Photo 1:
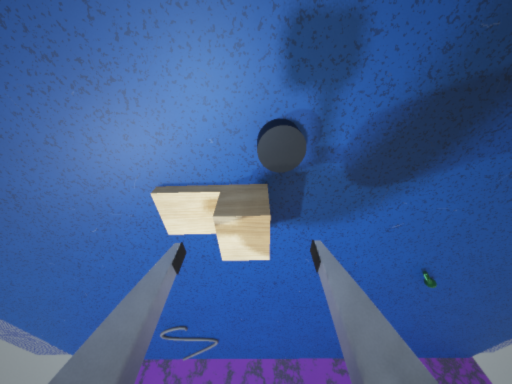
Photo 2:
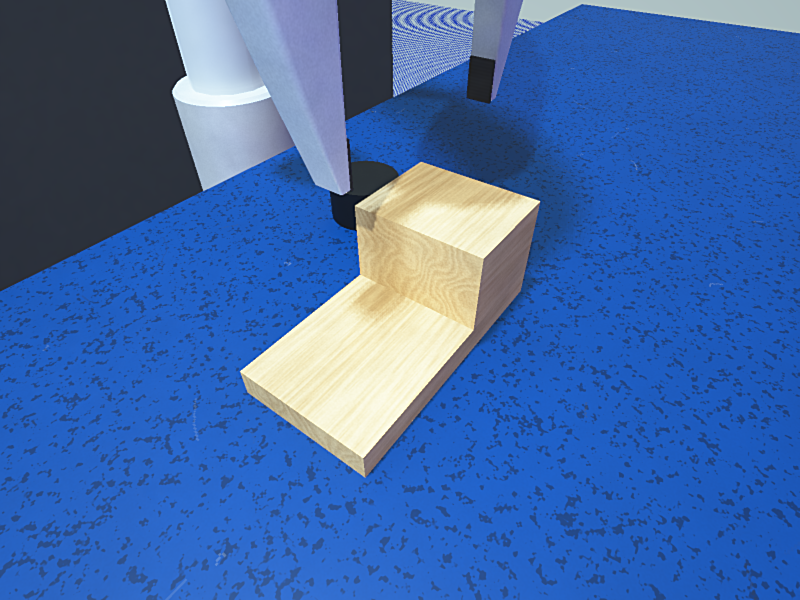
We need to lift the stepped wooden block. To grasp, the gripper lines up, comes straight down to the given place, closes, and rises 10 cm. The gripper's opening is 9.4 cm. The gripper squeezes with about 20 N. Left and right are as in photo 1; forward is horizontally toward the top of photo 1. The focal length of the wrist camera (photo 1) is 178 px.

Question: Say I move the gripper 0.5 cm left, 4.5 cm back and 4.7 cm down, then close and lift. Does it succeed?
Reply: Yes.

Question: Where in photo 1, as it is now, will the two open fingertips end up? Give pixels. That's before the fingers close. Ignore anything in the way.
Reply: [203, 238] and [288, 237]
